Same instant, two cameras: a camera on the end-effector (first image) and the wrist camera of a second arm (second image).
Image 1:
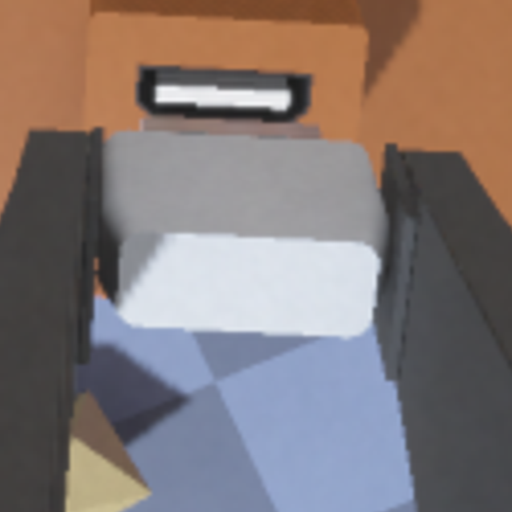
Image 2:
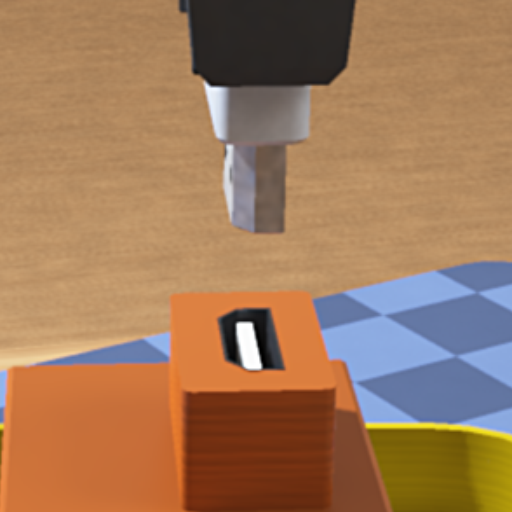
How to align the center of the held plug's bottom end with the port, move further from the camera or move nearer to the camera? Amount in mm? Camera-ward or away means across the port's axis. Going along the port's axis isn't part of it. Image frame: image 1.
Further, 0.1 mm
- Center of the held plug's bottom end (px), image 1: (228, 146)
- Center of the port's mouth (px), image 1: (222, 99)
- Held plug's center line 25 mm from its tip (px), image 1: (243, 258)
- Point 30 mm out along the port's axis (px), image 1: (236, 220)
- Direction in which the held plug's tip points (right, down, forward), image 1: [0.02, -0.44, 0.90]
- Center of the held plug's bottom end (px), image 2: (252, 208)
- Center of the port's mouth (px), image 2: (249, 338)
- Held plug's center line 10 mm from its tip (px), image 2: (254, 101)
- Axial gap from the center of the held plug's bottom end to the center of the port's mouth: 12.9 mm
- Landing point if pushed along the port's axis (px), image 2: (250, 338)
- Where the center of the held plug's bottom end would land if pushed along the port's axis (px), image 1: (222, 98)
